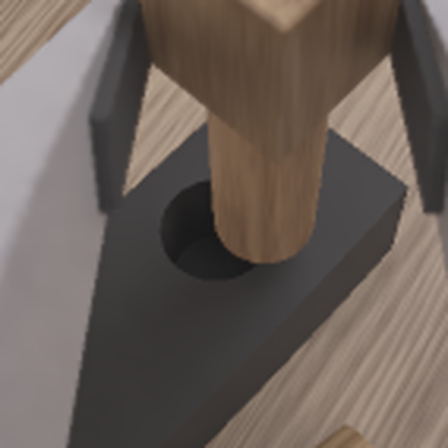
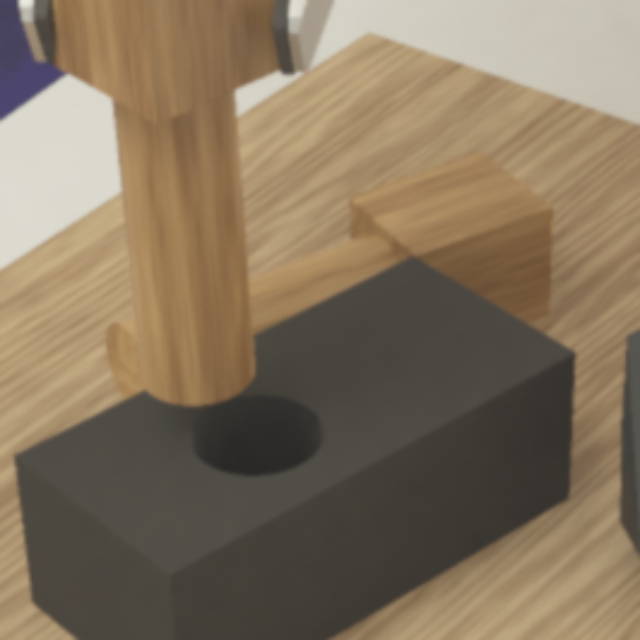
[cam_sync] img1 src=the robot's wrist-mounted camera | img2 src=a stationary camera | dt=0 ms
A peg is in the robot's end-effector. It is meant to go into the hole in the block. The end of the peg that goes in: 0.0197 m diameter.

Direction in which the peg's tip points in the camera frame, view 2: [0.04, 0.79, 0.61]
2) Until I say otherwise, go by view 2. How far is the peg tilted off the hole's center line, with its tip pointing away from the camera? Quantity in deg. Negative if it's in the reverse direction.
-1
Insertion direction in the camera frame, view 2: [0.02, 0.79, 0.62]
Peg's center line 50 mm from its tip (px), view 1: [269, 84]
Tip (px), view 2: [197, 372]
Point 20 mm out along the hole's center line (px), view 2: [251, 339]
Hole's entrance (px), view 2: [256, 434]
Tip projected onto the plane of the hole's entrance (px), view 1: [264, 239]
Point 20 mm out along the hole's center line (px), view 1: [211, 186]
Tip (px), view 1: [264, 217]
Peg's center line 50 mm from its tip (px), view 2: [175, 114]
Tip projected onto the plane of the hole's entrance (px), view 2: [201, 423]
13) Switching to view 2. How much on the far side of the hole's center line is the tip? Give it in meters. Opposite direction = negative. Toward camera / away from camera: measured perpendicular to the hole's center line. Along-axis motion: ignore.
0.0042
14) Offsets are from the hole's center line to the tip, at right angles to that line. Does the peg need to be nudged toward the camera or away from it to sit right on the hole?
Toward it
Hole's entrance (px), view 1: [216, 229]
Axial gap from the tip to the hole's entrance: 0.0109 m
